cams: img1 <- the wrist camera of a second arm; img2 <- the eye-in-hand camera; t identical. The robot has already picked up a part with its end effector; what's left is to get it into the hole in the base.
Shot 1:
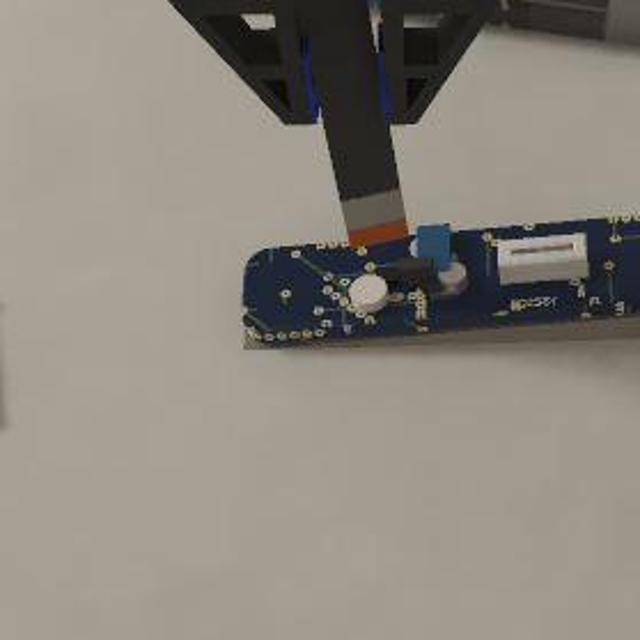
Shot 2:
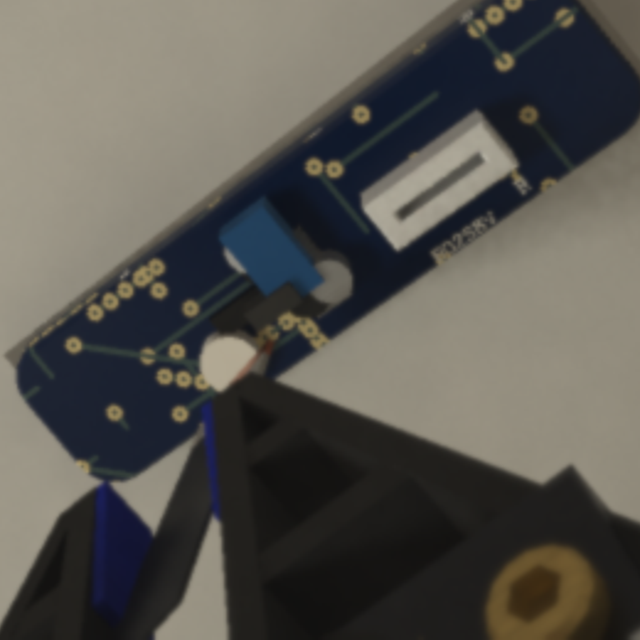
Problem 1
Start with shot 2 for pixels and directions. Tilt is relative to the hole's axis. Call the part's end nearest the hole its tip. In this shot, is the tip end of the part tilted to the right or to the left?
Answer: It's tilted to the right.
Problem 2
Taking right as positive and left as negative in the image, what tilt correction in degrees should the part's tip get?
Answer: -5°
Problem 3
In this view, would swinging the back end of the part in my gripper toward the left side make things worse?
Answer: Yes
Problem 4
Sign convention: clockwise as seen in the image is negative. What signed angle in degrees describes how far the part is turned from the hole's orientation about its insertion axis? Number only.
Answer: 12
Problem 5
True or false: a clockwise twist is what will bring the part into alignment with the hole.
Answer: True
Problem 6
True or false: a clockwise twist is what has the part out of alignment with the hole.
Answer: False
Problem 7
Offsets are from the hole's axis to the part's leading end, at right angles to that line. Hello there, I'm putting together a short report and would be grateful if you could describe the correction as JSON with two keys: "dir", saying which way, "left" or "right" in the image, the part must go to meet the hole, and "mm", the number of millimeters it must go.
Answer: {"dir": "right", "mm": 22}
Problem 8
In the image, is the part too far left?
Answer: Yes
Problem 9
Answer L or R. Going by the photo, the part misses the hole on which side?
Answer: L
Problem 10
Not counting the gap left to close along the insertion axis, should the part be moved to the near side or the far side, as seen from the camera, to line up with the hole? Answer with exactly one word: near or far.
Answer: near
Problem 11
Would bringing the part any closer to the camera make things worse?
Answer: No
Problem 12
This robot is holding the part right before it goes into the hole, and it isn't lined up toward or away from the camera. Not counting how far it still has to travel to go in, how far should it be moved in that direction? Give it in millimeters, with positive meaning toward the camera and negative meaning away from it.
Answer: +18 mm
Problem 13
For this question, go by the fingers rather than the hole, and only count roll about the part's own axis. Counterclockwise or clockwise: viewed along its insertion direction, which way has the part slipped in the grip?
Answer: It has slipped counterclockwise in the grip.
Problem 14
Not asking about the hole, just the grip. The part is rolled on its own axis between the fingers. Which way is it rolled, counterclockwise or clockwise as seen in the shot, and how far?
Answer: Counterclockwise, 12°
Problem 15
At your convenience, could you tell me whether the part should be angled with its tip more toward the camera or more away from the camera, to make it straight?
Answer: Toward
